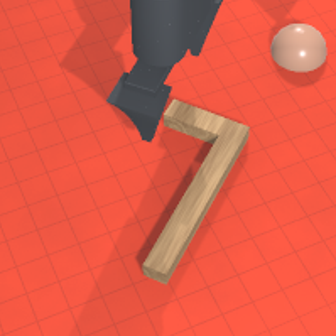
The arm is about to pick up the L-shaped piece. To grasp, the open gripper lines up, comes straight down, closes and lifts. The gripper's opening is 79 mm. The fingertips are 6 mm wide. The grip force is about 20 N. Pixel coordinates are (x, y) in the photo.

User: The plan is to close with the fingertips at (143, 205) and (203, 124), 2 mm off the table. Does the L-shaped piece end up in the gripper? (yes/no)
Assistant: no
